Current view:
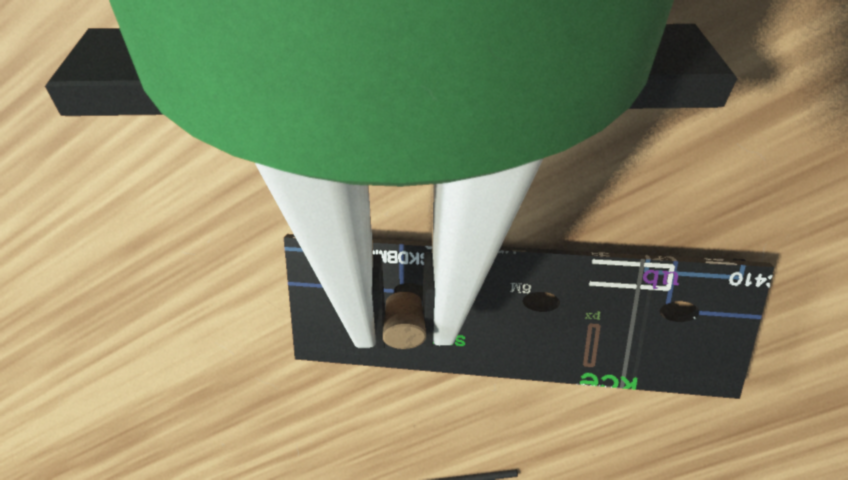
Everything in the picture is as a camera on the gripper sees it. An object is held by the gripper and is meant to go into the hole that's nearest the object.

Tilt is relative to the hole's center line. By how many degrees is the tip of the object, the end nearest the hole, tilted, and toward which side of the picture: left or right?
5.6° to the left
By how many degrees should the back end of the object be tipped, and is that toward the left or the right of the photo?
5.6°, toward the left.
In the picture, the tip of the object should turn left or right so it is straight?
right
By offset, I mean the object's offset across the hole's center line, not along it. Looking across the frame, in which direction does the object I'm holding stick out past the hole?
To the left.
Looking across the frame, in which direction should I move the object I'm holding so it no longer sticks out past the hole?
To the right.
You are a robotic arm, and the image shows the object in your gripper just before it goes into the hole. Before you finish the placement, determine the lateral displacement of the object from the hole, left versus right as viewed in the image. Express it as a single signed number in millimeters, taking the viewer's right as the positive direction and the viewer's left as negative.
-1.0 mm
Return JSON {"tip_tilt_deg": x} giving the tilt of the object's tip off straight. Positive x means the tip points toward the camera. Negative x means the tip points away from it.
{"tip_tilt_deg": -15.7}
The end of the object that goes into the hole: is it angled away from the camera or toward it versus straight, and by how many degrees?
Away from the camera, 15.7°
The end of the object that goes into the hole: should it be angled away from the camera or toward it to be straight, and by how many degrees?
Toward the camera, 15.7°
